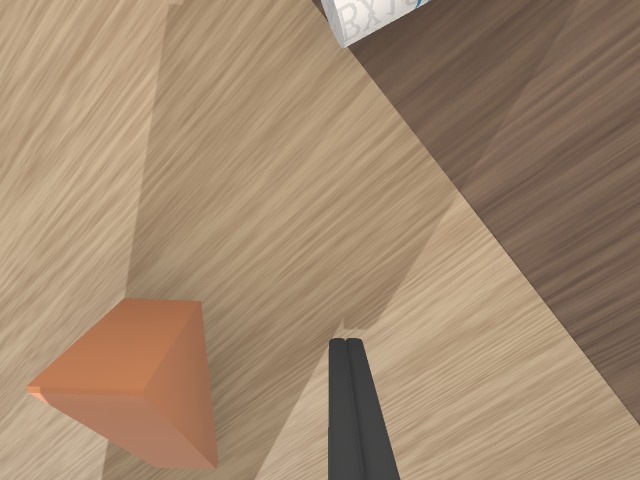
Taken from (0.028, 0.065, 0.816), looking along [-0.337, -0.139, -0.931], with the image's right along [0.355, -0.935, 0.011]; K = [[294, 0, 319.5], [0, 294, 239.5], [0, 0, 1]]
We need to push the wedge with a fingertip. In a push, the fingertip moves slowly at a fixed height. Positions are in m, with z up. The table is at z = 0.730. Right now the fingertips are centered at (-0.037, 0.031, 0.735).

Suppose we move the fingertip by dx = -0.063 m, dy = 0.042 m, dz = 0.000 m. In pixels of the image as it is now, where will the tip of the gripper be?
(186, 438)

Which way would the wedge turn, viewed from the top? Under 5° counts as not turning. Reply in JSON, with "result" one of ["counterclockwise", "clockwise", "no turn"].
{"result": "clockwise"}
